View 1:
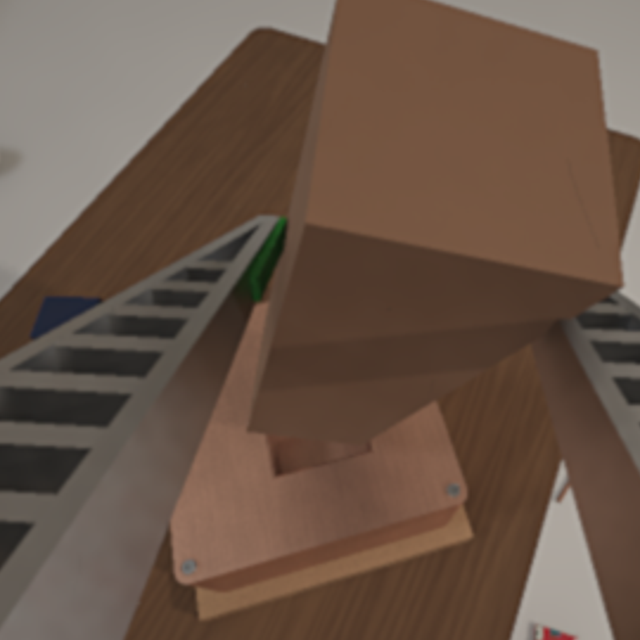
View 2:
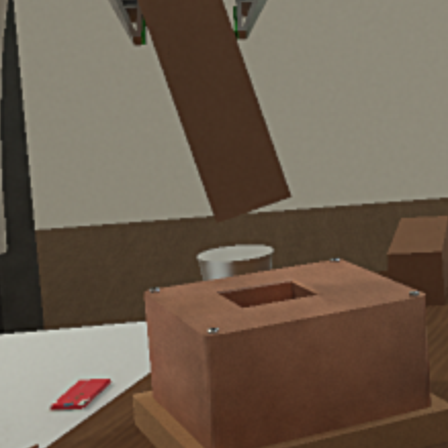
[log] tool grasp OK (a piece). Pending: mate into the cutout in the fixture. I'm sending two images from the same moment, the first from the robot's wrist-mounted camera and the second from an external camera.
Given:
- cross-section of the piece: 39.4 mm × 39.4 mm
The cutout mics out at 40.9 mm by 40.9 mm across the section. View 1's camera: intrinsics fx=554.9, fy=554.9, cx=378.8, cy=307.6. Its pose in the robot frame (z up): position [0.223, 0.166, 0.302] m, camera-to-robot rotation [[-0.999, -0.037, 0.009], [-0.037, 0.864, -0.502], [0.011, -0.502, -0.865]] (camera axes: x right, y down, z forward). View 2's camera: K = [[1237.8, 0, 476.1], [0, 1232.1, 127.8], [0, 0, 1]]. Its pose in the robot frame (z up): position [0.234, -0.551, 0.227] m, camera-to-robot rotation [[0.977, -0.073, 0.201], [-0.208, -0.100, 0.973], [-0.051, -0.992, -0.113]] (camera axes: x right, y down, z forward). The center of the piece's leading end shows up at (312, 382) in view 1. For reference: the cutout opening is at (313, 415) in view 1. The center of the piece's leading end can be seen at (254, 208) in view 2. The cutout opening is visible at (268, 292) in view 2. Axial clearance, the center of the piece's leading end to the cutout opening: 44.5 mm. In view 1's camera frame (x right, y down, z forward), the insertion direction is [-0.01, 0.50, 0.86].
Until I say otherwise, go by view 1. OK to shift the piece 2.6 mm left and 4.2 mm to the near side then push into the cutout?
Not yet. That move goes the wrong way. Swing the piece's rear end 11° left and 12° to the far side, pivoting on its bottom. Twist it 19° counterclockwise, as seen from its rear end. Shift the piece 2.6 mm left and 4.2 mm to the far side. Then guide it straight in.
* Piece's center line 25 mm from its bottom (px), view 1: (324, 363)
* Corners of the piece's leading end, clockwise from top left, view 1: (264, 321), (370, 338), (361, 445), (246, 431)
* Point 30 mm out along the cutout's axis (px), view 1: (306, 389)
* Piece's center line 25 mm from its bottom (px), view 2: (238, 163)
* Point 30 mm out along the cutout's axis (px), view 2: (264, 236)
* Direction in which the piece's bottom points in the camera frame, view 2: [0.32, 0.95, 0.03]
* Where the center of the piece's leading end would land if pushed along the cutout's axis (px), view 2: (260, 292)
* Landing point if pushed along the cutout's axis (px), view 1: (321, 423)
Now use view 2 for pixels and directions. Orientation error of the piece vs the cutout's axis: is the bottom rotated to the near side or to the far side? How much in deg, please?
Near side, 7°
